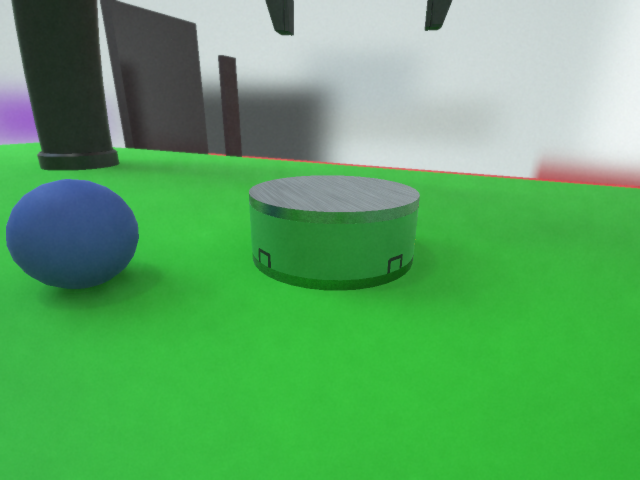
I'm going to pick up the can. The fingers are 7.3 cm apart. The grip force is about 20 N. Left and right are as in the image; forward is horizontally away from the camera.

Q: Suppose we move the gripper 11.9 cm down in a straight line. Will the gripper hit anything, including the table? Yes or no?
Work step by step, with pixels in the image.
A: Path of the gripper's tip: [355, 31] to [347, 237]
Height above the table: 11.4 cm to -0.6 cm
After 11.5 cm, a finger hits the table at [294, 223].
Answer: Yes
